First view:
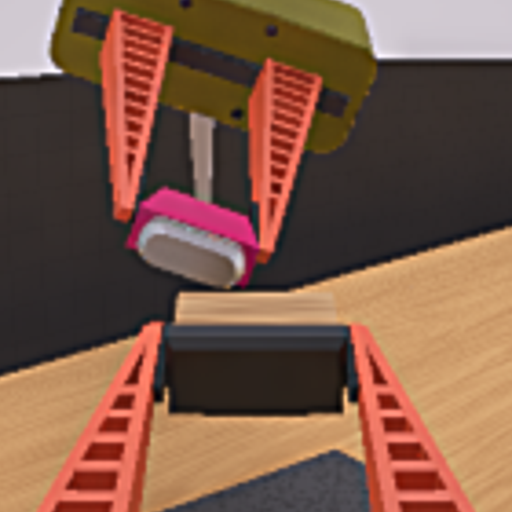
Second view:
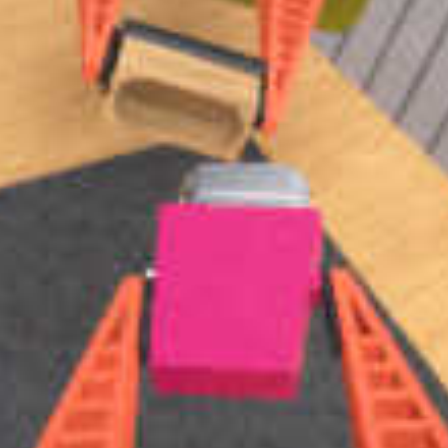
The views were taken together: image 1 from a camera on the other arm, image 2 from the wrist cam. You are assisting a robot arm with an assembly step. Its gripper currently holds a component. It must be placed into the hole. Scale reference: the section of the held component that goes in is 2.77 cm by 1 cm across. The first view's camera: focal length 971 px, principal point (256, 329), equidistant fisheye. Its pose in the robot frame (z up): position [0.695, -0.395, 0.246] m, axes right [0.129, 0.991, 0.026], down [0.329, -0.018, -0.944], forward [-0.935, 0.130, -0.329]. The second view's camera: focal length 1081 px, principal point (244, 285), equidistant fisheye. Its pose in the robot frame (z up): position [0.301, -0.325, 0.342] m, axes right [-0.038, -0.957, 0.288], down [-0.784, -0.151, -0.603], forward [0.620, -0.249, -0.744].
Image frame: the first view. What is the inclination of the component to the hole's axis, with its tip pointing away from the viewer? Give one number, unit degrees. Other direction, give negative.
-12.1

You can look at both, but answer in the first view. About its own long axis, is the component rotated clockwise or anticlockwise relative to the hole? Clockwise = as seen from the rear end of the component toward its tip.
anticlockwise

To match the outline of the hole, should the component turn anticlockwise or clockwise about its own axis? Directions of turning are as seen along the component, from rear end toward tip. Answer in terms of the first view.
clockwise

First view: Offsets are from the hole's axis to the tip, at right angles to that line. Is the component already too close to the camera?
Yes

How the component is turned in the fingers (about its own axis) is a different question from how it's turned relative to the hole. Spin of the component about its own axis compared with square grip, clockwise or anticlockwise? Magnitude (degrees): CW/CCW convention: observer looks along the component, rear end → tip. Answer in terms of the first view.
anticlockwise, 1.2°
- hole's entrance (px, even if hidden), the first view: (256, 324)
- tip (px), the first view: (189, 260)
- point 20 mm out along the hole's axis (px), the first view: (256, 283)
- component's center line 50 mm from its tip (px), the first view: (200, 219)
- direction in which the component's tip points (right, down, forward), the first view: [0.00, 0.31, -0.95]
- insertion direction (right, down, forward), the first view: [0.00, 0.50, -0.86]
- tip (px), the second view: (247, 177)
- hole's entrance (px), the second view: (178, 115)
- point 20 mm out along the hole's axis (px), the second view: (171, 160)
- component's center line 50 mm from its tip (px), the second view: (224, 365)
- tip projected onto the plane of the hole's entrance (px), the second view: (250, 120)
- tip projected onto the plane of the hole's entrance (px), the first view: (183, 307)
